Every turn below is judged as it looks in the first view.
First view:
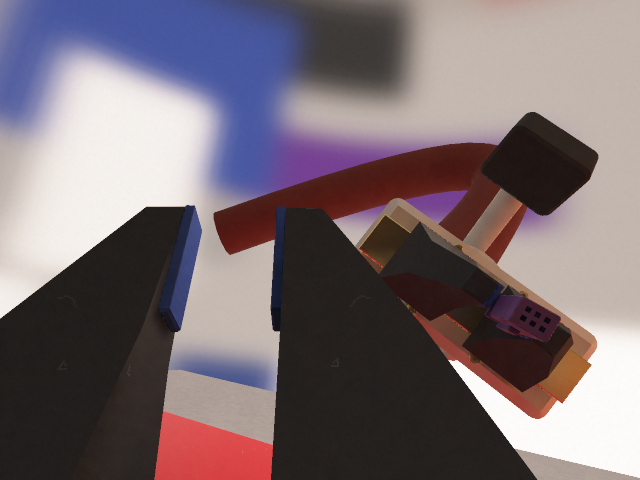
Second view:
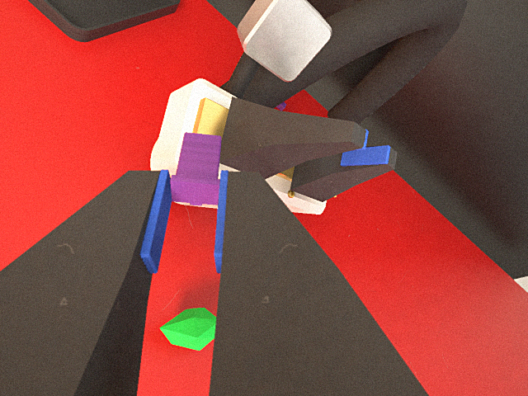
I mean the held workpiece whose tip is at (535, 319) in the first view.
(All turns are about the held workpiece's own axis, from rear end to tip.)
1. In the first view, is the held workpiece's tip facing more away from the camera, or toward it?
toward
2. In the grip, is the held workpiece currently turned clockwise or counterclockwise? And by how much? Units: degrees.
7° counterclockwise
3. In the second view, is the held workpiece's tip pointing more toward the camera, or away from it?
away
